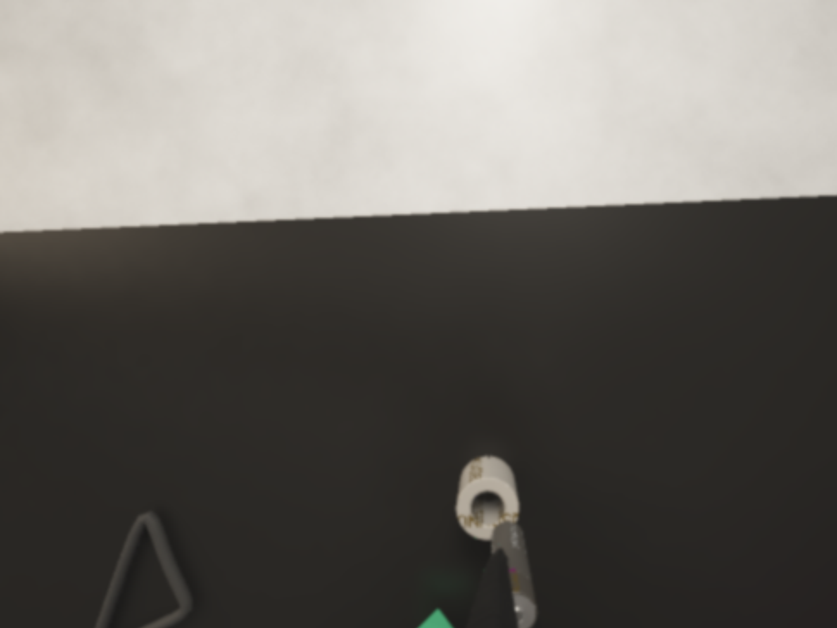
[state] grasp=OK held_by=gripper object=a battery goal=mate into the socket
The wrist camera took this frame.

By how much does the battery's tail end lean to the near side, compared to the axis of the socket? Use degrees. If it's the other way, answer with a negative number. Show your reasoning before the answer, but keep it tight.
Leading end at [507, 536]
30 mm back along its center line: [511, 577]
If it were straight, that would be at [511, 576]
The difference has a component of 1.3 px to the far side
At about 2.64 px/mm, that's 1.3 / 2.64 = 0.5 mm
Its tail end leans asin(0.5 / 30) = 1° that way, so its leading end points to the near side
So: -1

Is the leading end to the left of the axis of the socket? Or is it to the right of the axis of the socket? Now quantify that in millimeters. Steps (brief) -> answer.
Leading end at [507, 536], socket at [487, 509]
Gap along the axis ≈ 5.5 mm
Pushed straight in, it lands at [506, 530]
Its miss has a component of 17.5 px right
Scale that way ≈ 2.18 px/mm
Offset = 17.5 / 2.18 = 8.0 mm
So: 8.0 mm right

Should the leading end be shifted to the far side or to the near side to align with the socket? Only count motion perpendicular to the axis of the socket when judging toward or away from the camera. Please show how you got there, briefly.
Leading end at [507, 536], socket at [487, 509]
Gap along the axis ≈ 5.5 mm
Pushed straight in, it lands at [506, 530]
Its miss has a component of 22.5 px to the far side
Scale that way ≈ 2.17 px/mm
Offset = 22.5 / 2.17 = 10.4 mm
So: near side
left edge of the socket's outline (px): [470, 510]
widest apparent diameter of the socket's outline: 34 px
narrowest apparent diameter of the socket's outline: 34 px
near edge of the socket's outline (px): [486, 492]
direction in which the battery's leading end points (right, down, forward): [-0.01, -0.02, 1.00]
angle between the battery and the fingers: 1°
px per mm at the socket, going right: 2.2
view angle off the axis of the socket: 24°
